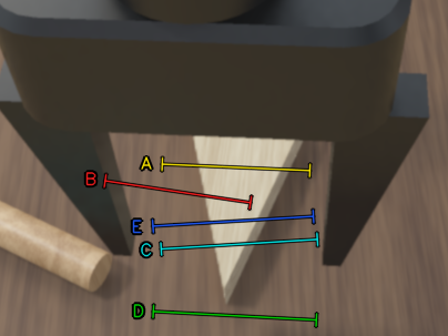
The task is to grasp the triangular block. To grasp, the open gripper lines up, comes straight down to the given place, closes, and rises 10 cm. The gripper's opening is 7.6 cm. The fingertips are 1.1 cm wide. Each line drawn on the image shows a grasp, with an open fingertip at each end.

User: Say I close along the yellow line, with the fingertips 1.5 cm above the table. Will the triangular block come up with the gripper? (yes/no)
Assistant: yes
